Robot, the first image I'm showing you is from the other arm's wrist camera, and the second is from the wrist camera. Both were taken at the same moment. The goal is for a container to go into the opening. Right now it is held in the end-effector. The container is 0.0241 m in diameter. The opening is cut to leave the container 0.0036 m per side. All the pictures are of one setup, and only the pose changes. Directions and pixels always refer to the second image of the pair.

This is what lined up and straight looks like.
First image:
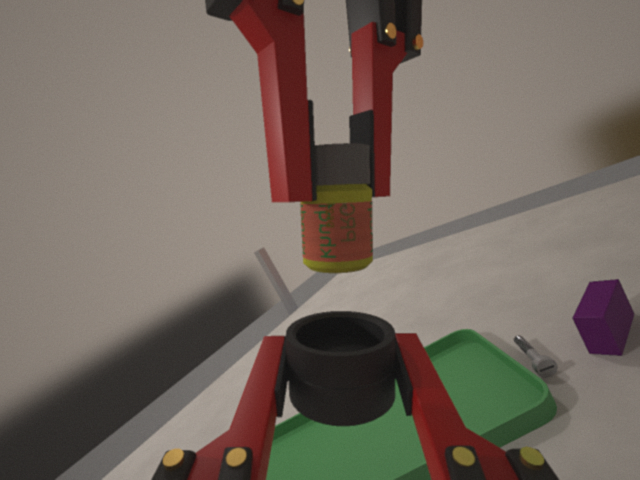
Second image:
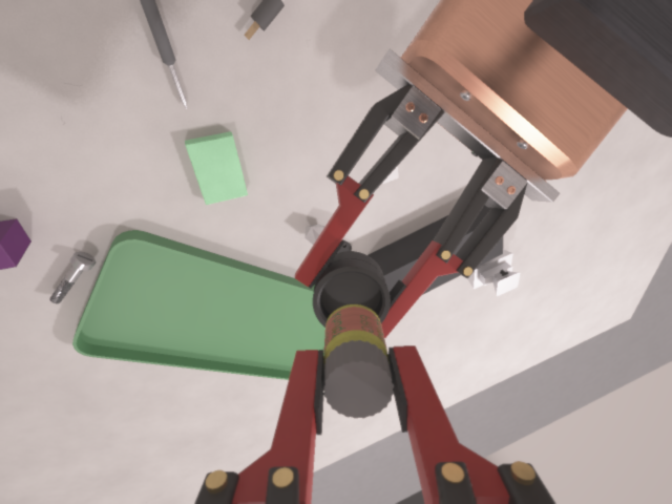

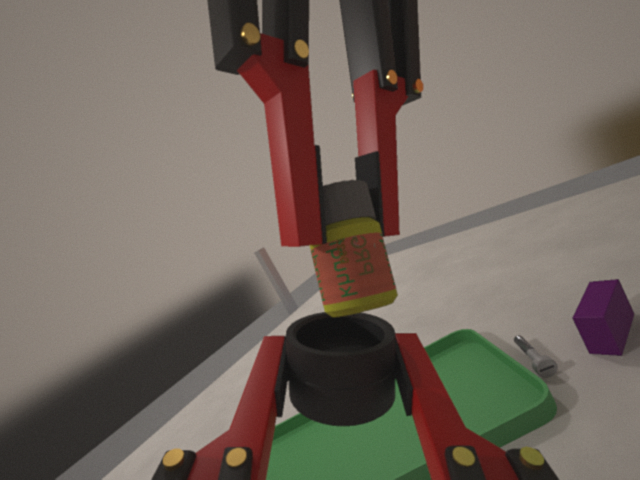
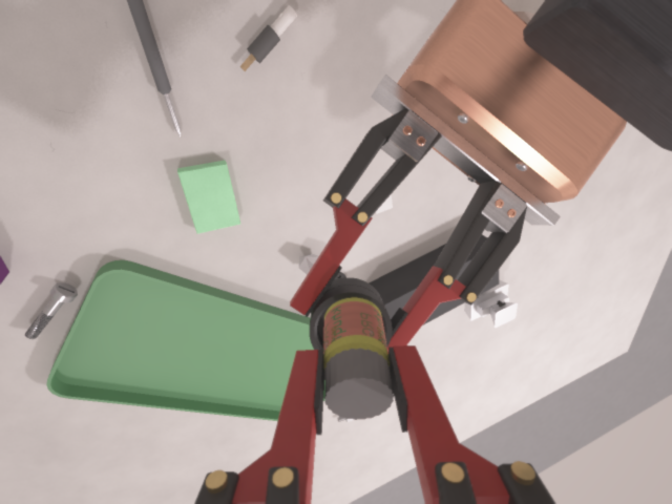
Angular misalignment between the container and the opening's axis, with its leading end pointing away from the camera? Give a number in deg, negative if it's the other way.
-20
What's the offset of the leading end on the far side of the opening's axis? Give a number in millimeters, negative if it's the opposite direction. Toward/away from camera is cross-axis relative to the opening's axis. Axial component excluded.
-12
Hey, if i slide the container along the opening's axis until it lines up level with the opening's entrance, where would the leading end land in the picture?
[351, 306]
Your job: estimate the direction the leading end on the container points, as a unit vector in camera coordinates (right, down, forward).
[0.00, -0.55, 0.83]
